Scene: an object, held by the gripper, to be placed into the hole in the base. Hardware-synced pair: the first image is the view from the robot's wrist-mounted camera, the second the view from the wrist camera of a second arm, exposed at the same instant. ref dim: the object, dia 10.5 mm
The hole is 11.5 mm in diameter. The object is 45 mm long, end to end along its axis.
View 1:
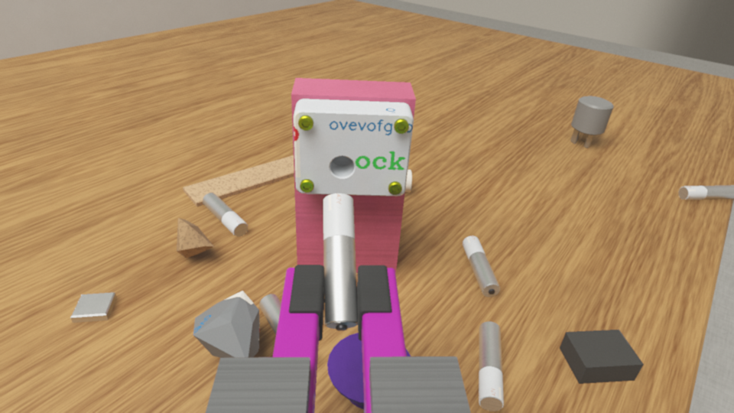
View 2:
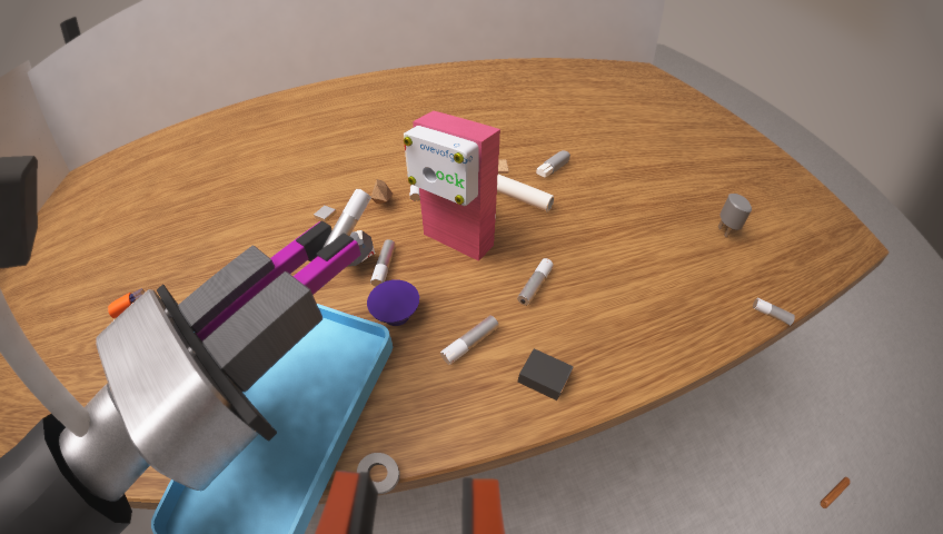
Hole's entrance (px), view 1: [342, 167]
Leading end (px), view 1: [338, 199]
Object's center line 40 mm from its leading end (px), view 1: [341, 312]
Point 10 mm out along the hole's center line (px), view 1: [342, 177]
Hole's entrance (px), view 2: [429, 174]
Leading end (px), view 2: [363, 193]
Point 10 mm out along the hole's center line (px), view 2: [420, 181]
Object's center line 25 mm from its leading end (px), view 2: [342, 230]
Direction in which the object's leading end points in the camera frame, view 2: [0.45, -0.88, 0.15]
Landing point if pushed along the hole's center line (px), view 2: [425, 151]
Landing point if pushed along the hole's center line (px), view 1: [339, 131]
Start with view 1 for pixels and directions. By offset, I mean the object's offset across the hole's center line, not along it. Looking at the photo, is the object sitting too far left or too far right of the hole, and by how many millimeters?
Too far left, 1.4 mm
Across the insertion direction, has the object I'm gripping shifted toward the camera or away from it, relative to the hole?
It has shifted toward the camera.
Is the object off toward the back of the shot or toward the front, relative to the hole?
Toward the front
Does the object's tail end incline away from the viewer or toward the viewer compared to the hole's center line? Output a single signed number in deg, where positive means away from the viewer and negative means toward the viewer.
30
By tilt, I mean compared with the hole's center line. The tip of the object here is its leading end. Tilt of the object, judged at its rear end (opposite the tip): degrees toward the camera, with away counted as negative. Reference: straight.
-30°
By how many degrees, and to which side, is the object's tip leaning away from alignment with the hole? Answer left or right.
2 degrees, left
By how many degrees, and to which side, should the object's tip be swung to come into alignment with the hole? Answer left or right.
2 degrees, right
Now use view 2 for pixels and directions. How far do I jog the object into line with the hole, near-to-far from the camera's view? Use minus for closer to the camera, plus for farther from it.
+10.9 mm
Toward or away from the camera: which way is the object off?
Toward the camera
